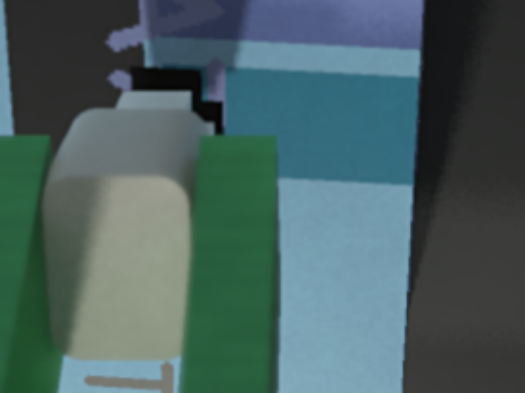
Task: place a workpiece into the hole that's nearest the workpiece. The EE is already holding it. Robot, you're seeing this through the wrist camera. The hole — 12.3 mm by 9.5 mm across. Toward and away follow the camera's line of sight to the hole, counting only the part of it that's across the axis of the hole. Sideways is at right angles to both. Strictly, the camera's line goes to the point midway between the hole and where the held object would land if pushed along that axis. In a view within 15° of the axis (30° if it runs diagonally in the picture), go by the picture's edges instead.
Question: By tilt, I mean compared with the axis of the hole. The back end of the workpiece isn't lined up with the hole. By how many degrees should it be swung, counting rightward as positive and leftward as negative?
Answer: -2°
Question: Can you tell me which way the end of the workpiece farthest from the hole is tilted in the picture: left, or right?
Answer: Right
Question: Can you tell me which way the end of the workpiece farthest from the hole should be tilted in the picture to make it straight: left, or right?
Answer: Left
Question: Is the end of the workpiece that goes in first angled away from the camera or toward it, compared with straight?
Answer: away
